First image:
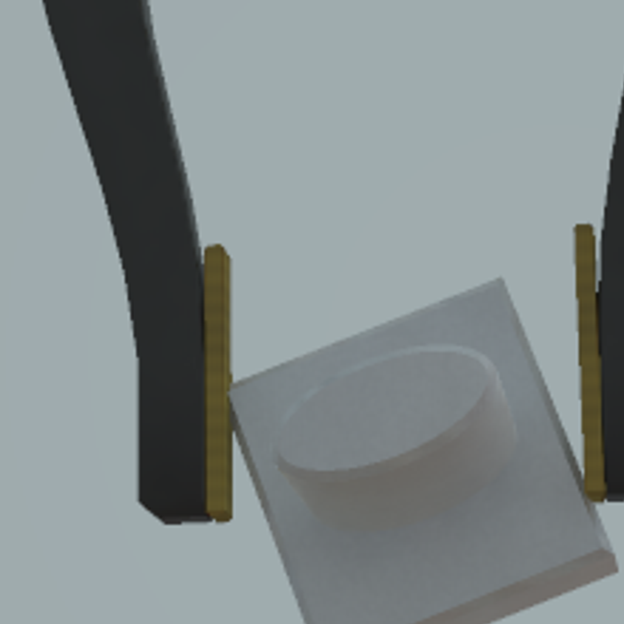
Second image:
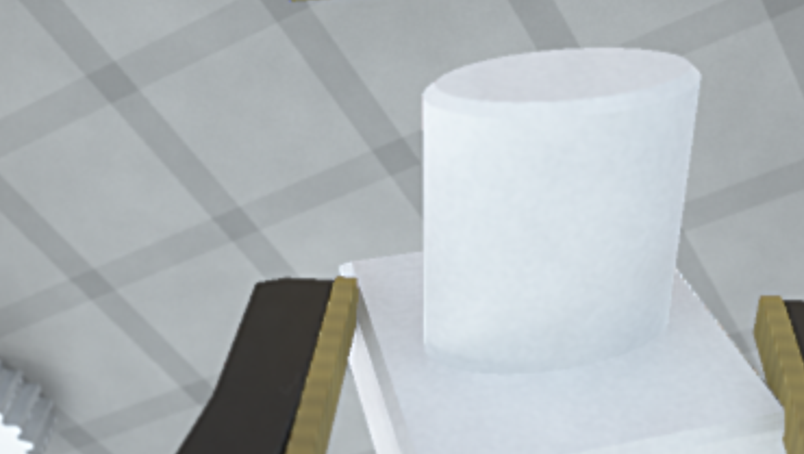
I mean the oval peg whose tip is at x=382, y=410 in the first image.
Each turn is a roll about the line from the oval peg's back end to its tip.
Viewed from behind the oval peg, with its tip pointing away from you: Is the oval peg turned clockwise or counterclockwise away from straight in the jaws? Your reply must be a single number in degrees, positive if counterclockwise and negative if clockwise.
-19
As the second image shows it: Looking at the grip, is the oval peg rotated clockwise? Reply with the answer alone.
No
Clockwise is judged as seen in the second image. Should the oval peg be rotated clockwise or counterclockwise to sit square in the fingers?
Clockwise
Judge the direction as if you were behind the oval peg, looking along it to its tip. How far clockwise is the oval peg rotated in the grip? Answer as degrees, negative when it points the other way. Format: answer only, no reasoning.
19
